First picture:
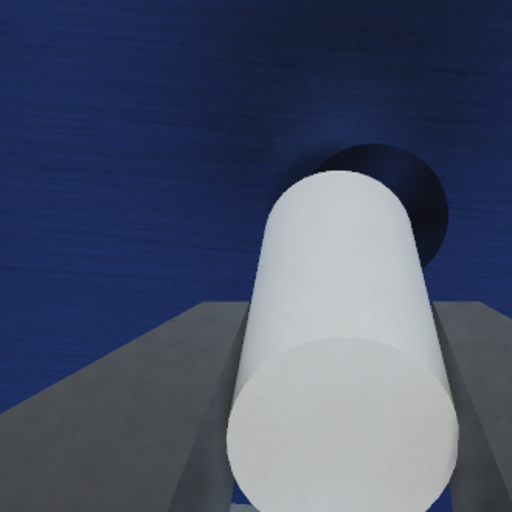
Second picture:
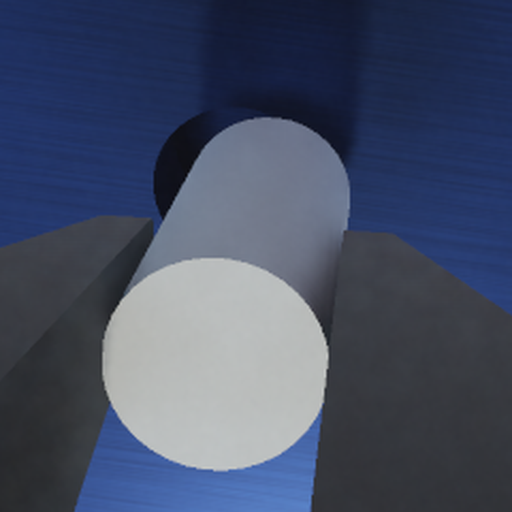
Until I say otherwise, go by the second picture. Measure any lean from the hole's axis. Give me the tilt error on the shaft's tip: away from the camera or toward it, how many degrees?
Away from the camera, 2°
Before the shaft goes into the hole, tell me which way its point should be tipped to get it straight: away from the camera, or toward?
Toward
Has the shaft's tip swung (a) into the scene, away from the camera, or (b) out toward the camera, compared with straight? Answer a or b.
a
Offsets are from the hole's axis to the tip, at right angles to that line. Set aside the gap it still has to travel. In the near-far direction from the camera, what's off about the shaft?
It's too near the camera.
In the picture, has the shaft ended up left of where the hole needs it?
No
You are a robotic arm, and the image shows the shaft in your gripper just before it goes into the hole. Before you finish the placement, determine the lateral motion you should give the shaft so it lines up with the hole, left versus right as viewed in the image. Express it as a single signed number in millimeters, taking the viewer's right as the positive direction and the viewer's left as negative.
-3.7 mm
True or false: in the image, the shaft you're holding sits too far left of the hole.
False
